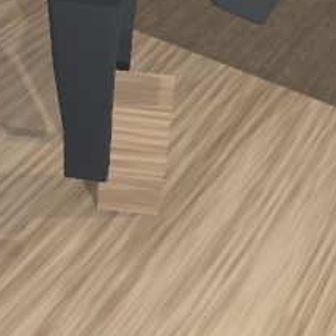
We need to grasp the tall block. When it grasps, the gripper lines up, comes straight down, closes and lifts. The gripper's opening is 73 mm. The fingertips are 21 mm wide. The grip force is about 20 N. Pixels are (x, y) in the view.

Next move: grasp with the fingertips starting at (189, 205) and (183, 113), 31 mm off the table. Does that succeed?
No
